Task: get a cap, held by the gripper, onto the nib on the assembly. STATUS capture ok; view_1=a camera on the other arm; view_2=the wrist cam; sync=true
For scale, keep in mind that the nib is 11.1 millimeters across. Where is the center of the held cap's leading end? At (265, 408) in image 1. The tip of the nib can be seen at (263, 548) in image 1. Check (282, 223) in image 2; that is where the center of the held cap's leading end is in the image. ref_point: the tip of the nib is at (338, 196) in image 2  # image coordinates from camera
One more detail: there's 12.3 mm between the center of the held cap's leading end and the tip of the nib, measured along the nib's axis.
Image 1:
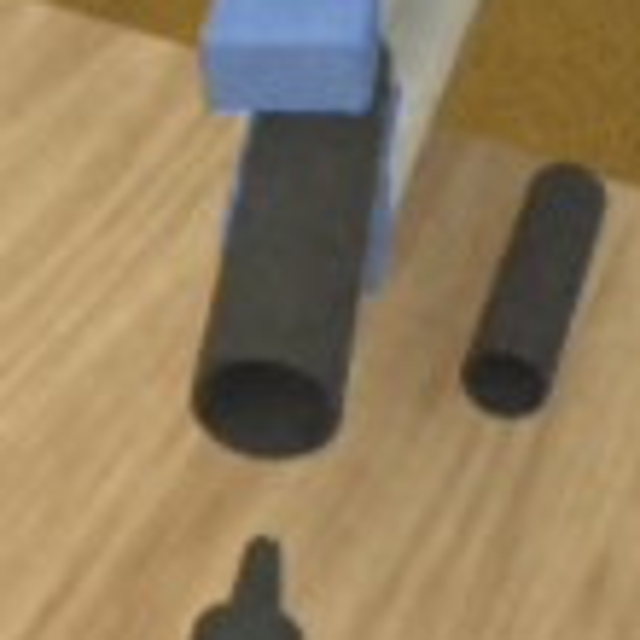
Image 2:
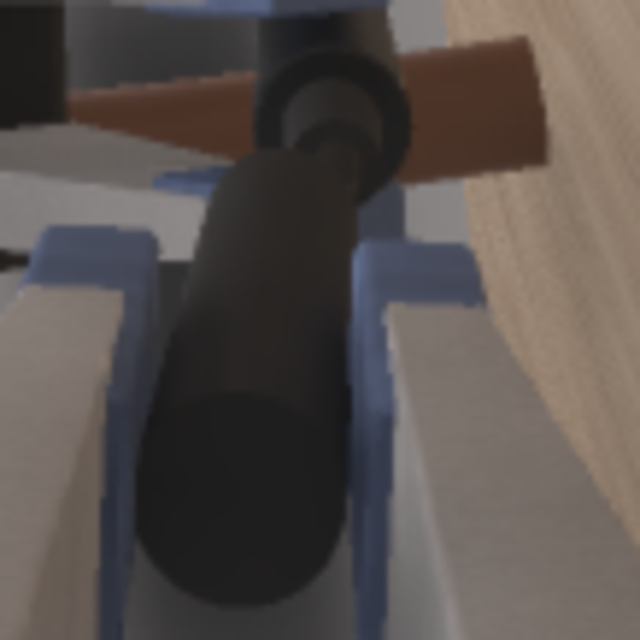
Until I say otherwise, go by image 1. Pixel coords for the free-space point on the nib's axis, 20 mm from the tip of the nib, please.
(287, 399)
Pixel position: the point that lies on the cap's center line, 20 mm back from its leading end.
(291, 268)
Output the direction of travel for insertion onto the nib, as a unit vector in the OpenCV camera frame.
[-0.15, 0.54, -0.83]
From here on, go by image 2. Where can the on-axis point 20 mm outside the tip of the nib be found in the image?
(343, 262)
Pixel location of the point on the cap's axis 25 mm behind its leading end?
(266, 322)
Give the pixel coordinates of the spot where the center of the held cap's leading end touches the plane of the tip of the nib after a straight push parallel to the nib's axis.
(282, 185)
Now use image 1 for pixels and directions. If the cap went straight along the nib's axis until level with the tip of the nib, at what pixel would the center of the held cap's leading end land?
(248, 502)
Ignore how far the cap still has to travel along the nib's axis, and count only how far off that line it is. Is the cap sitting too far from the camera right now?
No
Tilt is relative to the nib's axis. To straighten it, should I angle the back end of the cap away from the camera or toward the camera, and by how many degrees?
Away from the camera, 3 degrees
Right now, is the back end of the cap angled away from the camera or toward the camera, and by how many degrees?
Toward the camera, 3 degrees
